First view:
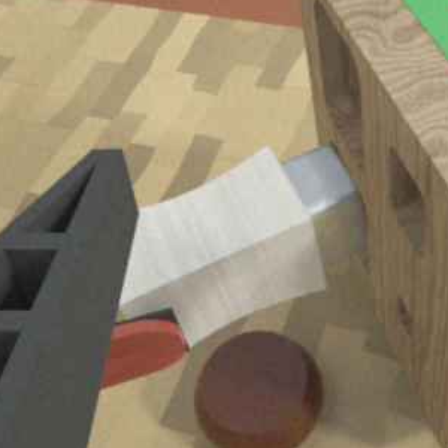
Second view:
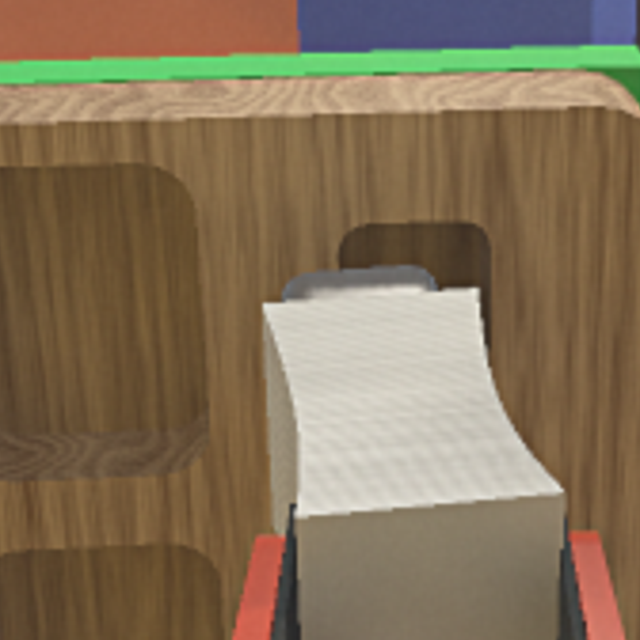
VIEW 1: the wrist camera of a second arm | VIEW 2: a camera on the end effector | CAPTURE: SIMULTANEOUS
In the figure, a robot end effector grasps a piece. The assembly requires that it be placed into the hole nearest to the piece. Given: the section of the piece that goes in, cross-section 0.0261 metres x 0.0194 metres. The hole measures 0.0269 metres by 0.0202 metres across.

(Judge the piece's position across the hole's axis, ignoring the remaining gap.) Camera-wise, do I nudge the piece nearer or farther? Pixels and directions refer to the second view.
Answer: farther
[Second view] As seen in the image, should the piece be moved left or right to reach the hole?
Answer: Right
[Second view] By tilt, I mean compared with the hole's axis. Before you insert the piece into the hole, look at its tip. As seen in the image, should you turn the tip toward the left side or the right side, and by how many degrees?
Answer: The right side, 4 degrees
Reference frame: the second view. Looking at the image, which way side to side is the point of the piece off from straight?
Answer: Left
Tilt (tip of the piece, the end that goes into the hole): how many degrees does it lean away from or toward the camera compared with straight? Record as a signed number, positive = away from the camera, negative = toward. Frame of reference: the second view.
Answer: -3°
